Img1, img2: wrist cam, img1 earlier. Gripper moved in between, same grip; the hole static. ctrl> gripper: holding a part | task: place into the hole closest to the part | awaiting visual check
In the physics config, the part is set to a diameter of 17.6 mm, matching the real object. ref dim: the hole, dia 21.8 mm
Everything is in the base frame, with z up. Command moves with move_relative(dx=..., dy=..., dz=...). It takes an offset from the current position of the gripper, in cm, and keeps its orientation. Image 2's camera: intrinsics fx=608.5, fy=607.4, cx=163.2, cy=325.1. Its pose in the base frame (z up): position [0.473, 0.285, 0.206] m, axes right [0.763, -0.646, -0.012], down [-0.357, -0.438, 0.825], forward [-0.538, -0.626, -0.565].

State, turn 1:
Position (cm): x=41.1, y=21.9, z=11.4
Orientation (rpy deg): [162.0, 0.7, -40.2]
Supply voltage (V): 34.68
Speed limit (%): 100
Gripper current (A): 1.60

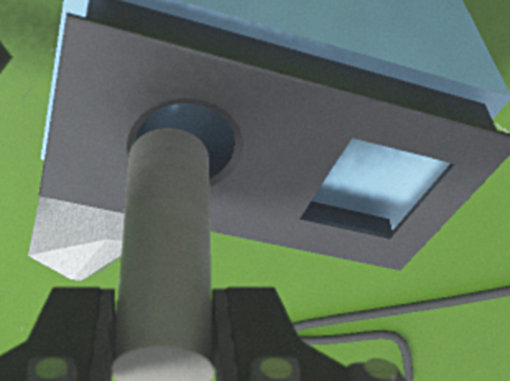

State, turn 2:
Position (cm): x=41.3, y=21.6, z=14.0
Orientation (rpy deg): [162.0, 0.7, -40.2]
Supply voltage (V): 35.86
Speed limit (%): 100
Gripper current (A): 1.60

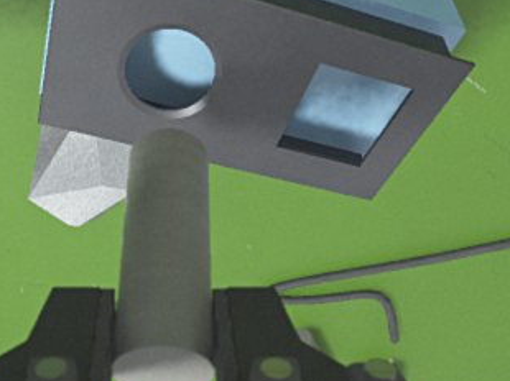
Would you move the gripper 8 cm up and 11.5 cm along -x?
move_relative(dx=-11.5, dy=0.0, dz=8.0)
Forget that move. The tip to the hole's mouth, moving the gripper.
move_relative(dx=0.2, dy=0.3, dz=-2.6)
